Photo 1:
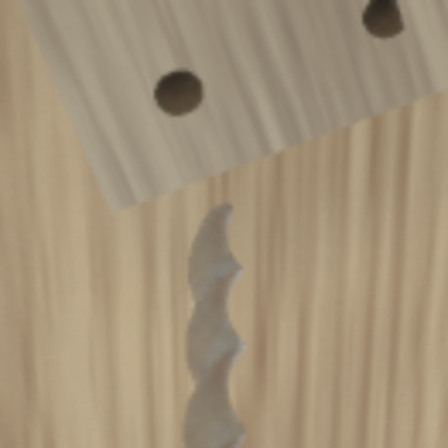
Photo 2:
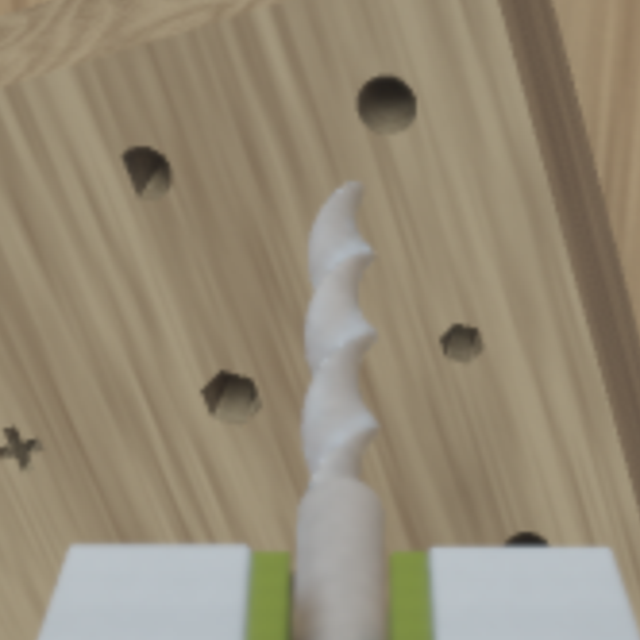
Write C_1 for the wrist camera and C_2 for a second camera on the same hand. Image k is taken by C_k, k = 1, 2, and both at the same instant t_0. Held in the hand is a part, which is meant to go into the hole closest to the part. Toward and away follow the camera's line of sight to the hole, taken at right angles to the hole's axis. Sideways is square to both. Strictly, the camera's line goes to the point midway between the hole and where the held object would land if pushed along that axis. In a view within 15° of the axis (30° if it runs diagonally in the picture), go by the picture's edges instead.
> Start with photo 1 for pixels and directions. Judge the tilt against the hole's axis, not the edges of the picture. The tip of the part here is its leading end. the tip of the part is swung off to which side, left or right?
right
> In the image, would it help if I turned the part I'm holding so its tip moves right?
No
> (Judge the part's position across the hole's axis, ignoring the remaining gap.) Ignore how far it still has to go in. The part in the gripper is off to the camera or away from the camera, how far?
Away from the camera, 0.7 mm.
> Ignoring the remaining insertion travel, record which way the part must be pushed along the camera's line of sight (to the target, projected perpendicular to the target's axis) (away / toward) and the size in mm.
Toward, 0.7 mm
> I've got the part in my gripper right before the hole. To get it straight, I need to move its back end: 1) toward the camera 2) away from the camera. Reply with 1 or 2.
2
